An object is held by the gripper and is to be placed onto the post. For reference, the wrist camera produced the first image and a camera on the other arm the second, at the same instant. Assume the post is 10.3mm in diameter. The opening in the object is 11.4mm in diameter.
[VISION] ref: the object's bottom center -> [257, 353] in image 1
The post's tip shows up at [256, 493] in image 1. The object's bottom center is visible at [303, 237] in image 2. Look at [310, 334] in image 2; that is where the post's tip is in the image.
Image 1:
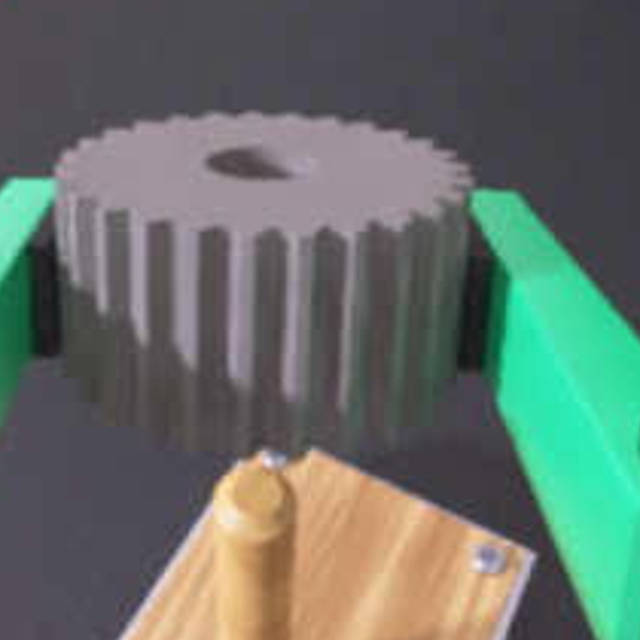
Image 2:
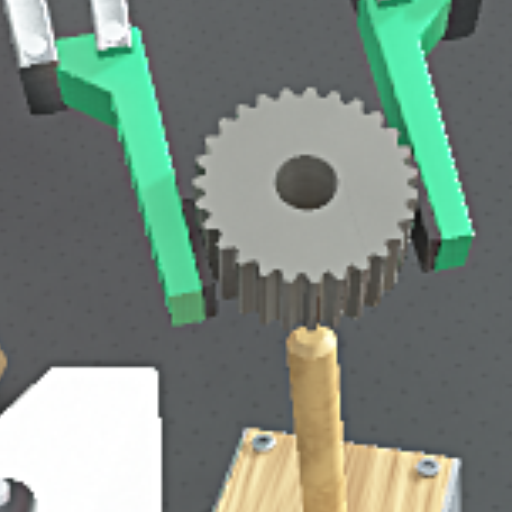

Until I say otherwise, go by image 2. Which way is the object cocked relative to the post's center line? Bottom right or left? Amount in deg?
Left, 4 deg
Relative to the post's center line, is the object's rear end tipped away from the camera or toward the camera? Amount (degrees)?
Toward, 24 deg
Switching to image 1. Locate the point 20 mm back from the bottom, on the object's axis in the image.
[262, 170]
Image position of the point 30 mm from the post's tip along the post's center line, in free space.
[257, 331]
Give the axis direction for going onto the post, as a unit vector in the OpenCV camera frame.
[0.02, 0.74, 0.67]
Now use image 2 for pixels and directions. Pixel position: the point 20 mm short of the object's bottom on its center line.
[306, 184]
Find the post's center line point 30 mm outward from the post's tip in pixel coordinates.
[301, 219]
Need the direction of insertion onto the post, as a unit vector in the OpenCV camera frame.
[0.04, 0.72, 0.69]
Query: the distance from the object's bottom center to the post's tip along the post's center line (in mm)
26.0 mm
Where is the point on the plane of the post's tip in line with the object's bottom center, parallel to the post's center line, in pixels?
[311, 335]
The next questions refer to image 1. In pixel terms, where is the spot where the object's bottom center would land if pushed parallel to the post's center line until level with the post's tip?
[256, 489]
